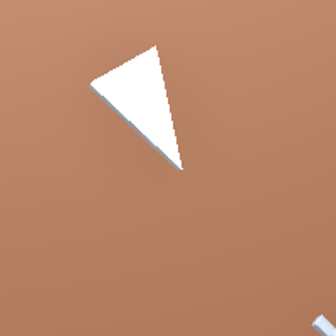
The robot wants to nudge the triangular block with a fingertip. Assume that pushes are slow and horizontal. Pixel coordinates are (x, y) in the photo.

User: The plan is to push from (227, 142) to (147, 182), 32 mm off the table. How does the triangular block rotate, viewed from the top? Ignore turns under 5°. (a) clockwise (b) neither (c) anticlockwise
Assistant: a
